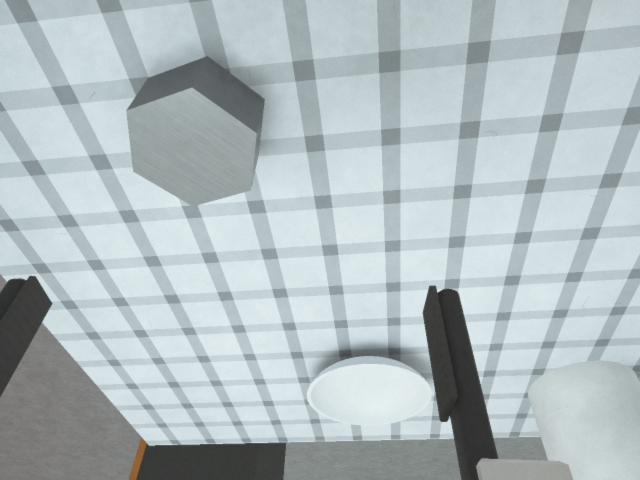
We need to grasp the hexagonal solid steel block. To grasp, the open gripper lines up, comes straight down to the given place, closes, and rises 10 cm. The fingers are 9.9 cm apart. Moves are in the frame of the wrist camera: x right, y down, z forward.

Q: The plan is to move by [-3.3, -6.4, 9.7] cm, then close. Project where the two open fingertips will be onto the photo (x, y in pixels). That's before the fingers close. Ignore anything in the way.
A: [95, 130] and [306, 133]

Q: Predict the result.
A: It's held firmly, and lifts cleanly.
